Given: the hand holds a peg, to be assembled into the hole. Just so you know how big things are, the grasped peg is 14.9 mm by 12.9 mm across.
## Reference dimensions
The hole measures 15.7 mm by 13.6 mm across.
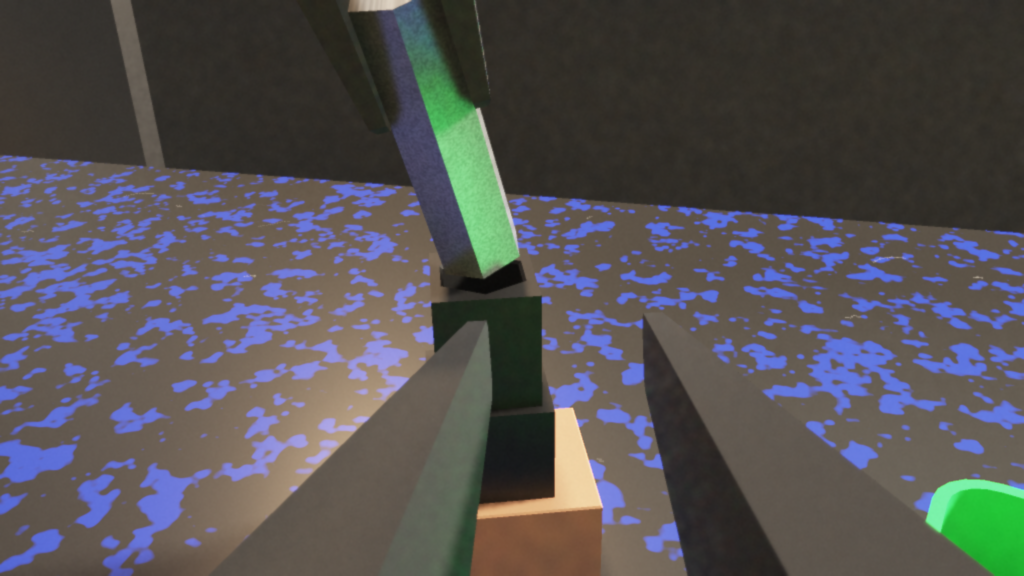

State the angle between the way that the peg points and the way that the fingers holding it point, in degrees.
0°
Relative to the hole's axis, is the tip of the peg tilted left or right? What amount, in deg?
Right, 13°
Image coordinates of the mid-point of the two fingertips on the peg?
(432, 107)
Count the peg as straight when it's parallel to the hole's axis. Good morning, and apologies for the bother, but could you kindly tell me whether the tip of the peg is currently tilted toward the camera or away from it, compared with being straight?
Away
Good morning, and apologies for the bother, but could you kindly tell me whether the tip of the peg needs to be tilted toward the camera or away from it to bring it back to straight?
Toward
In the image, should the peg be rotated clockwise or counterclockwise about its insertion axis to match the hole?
counterclockwise
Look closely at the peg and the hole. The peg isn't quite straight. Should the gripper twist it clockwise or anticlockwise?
anticlockwise
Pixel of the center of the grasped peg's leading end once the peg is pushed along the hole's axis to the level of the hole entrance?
(482, 273)
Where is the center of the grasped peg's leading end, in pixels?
(481, 252)
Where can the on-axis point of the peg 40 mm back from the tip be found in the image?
(409, 34)
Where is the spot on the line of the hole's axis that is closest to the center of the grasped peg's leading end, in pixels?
(481, 252)
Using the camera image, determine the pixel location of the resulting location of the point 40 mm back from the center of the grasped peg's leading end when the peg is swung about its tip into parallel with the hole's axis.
(471, 9)
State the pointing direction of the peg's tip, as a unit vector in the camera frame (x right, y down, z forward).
[0.23, 0.75, 0.62]
